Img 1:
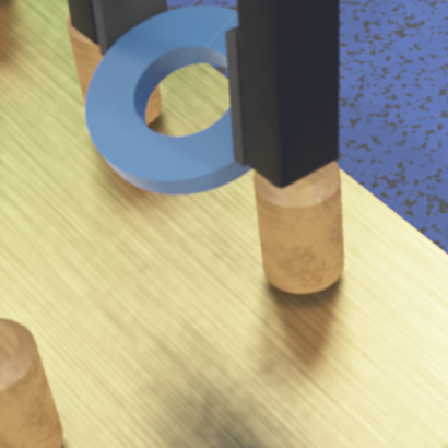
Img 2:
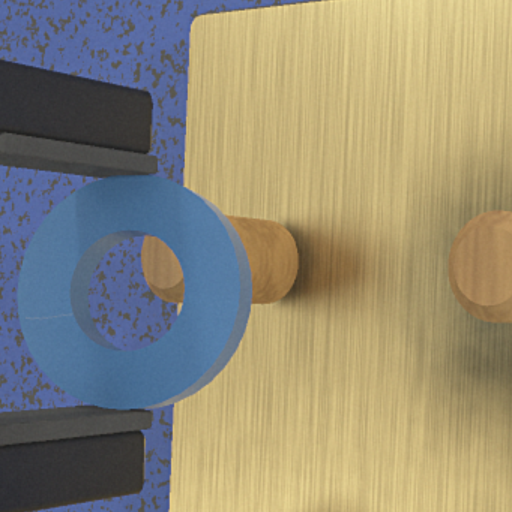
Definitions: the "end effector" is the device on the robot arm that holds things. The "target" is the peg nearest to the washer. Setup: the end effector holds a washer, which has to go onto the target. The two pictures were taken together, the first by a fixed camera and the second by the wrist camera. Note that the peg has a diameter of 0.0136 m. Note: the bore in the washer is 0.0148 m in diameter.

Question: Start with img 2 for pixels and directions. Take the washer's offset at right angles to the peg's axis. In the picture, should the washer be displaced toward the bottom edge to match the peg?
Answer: No
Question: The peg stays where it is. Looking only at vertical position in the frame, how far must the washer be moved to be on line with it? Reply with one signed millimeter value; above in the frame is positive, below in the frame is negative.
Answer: +5.3 mm
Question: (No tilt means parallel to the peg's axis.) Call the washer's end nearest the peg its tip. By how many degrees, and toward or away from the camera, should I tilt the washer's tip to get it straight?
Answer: 21 degrees, toward the camera.
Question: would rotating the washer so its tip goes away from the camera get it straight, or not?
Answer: no
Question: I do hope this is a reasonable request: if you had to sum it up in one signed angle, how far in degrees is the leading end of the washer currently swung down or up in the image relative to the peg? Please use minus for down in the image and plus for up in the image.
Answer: -6°
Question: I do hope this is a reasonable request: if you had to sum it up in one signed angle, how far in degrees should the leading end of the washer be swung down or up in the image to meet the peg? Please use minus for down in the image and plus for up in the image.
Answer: +6°
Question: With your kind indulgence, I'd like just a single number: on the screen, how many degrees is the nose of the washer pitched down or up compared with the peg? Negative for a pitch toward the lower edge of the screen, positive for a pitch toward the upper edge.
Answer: -6°
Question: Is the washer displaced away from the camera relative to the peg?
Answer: No
